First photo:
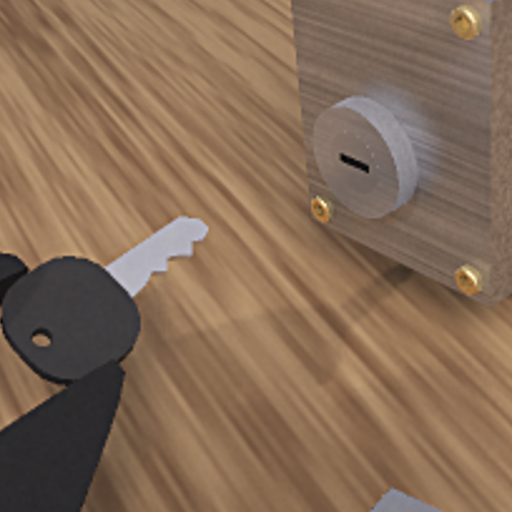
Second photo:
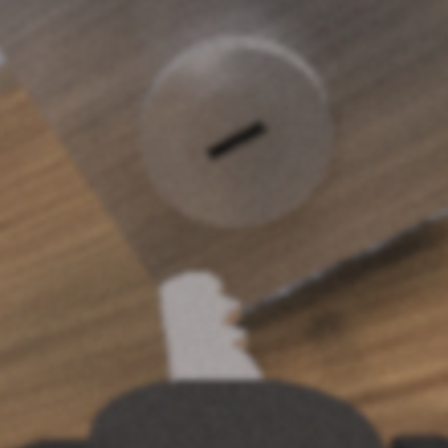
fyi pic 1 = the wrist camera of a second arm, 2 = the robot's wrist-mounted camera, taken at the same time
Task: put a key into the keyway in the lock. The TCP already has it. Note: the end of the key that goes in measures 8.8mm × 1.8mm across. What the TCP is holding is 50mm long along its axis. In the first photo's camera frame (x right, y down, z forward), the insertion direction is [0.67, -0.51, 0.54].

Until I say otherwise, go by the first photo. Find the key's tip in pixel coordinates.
(203, 226)
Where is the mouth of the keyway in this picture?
(354, 162)
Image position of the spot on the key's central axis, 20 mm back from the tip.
(134, 274)
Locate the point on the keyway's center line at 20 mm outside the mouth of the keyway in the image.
(287, 199)
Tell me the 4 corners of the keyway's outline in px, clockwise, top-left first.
(339, 152), (368, 165), (369, 173), (340, 160)
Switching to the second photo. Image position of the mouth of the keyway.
(236, 140)
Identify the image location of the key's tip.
(196, 280)
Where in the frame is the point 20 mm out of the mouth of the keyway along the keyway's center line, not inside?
(239, 195)
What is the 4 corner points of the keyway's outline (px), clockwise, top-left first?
(204, 149), (260, 118), (268, 131), (211, 162)
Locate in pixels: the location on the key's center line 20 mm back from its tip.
(215, 367)
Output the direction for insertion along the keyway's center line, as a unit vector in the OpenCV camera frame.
[0.10, -0.43, 0.90]
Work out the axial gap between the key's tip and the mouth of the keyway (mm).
38.5 mm
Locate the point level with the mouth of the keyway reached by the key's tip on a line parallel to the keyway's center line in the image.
(199, 159)
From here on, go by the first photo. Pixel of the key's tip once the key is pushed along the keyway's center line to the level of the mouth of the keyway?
(336, 154)
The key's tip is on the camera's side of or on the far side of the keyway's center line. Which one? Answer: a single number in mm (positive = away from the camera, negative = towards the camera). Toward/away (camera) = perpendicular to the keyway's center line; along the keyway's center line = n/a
4.6
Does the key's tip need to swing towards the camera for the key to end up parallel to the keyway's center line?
yes
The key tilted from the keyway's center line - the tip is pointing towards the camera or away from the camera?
away
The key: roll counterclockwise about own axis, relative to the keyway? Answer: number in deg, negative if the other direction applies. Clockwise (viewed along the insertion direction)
-32
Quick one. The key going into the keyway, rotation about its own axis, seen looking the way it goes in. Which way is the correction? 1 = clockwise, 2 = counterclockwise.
2
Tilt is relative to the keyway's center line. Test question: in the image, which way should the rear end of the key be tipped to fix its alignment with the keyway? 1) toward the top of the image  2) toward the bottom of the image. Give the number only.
1
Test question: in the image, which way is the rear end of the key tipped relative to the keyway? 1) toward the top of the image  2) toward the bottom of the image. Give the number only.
2
